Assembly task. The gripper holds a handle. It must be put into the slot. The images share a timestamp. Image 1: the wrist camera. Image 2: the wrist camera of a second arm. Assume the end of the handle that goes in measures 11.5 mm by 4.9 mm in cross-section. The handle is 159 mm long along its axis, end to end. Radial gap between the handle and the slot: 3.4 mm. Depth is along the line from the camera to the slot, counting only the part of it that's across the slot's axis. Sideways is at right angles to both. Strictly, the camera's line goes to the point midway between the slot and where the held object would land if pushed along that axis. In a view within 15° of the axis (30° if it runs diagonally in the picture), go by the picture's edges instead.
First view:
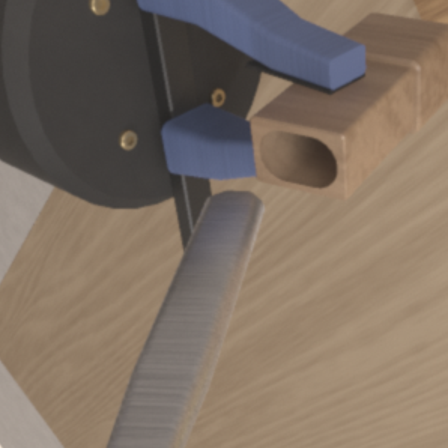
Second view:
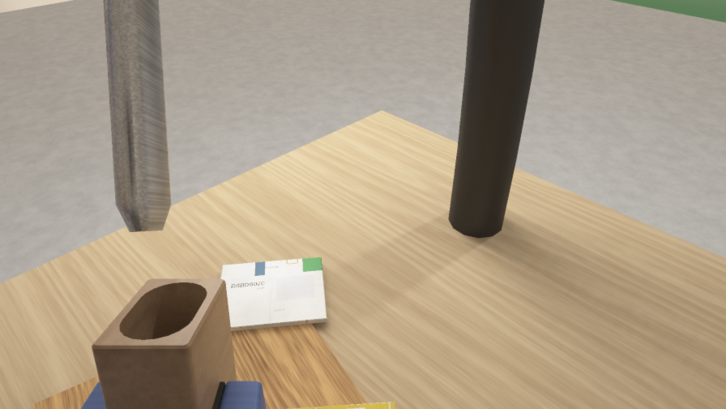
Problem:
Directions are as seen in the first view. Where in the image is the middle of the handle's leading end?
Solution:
(238, 197)
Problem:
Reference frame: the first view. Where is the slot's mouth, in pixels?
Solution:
(298, 159)
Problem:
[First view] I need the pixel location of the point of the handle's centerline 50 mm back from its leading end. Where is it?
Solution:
(183, 344)
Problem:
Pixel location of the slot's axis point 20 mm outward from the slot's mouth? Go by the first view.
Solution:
(248, 205)
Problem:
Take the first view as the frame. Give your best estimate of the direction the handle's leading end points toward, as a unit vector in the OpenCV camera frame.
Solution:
[0.03, -0.60, 0.80]
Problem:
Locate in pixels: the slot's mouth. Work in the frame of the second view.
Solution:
(165, 308)
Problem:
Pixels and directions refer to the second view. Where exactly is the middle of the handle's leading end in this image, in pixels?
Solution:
(146, 231)
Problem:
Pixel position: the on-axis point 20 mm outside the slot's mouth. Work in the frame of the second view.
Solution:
(147, 197)
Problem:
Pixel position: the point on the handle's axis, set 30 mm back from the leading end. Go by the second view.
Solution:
(134, 33)
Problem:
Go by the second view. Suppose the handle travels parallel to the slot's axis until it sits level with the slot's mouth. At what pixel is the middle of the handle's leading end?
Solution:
(162, 323)
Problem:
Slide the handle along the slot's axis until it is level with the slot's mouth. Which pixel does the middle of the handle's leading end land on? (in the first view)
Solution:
(278, 160)
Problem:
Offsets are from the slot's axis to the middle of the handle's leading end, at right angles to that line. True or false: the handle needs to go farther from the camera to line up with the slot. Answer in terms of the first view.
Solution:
False
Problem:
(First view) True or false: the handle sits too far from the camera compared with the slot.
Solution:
True
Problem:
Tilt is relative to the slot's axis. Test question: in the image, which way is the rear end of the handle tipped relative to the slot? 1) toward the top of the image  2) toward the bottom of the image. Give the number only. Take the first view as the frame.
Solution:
2
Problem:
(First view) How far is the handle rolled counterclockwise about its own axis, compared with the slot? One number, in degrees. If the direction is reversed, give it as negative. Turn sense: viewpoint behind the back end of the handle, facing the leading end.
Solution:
0
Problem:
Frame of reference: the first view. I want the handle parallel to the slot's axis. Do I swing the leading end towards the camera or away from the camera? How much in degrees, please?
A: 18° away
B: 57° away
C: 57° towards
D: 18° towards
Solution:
D
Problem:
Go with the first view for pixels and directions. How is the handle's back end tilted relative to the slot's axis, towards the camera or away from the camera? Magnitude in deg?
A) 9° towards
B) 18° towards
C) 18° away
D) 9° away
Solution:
B
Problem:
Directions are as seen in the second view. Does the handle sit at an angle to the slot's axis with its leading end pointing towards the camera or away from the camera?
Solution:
towards
